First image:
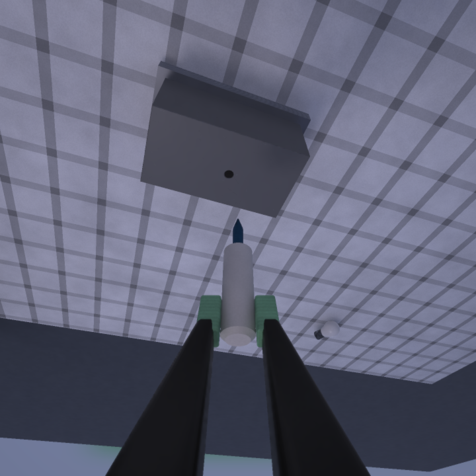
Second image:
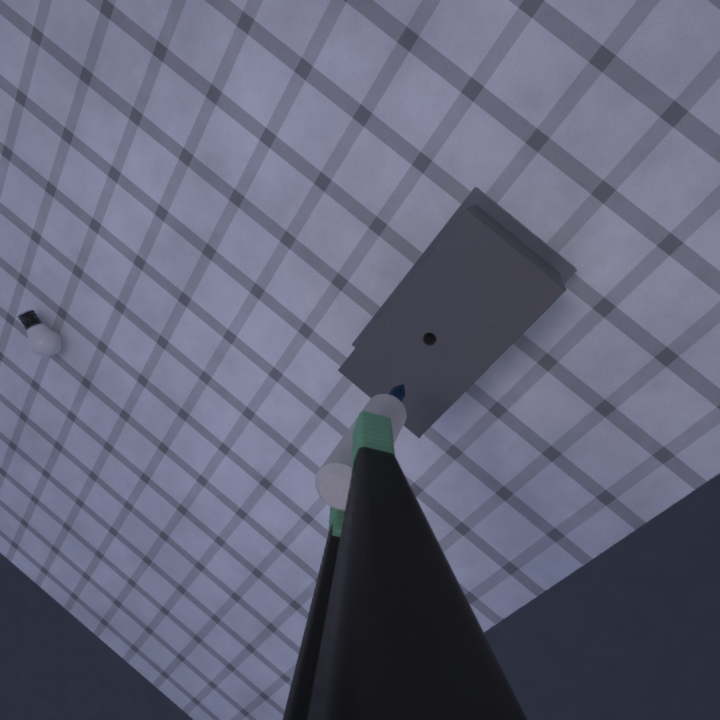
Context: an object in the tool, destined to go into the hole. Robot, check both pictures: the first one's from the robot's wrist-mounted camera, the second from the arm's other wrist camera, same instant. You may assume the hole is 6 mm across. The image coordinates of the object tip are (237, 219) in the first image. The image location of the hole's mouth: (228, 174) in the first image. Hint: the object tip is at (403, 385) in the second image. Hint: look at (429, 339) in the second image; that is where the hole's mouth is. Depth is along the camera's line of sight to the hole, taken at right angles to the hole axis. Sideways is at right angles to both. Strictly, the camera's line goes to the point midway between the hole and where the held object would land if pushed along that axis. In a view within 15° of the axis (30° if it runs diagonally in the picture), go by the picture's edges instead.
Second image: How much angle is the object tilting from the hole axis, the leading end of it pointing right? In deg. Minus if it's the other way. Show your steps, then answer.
Leading end at (403, 385)
50 mm back along its center line: (363, 449)
If it were straight, that would be at (363, 449)
The difference has a component of 0.0 px right
At about 3.49 px/mm, that's 0.0 / 3.49 = 0.0 mm
Its back end leans asin(0.0 / 50) = 0° that way
Final answer: 0
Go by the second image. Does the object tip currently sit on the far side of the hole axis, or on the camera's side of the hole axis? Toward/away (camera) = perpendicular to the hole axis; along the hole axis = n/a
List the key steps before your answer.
The second image: leading end at (403, 385), hole at (429, 339)
The first image: leading end at (237, 219), hole at (228, 174)
Let g be the gap along the axis, d the offset away from the second image's camera, and s the offset to the right in the second image
s ≈ 0.6 mm
In the second image it looks 20.0 mm out along the axis: 0.33 g + 0.94 d = 20.0
In the first image it looks 23.6 mm out along the axis: 0.54 g + 0.1 d - 0.83 s = 23.6
Solving: g = 43.5 mm, d = 6.0 mm
Final answer: Far side
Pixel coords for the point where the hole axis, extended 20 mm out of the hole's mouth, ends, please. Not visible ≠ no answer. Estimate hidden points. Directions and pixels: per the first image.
(228, 193)
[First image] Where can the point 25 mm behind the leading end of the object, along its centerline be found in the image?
(237, 252)
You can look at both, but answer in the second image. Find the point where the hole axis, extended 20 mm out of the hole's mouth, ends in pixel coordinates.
(421, 352)
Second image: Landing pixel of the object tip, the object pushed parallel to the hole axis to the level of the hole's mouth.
(424, 350)
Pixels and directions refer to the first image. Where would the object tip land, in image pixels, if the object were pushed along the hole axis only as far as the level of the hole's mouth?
(237, 175)
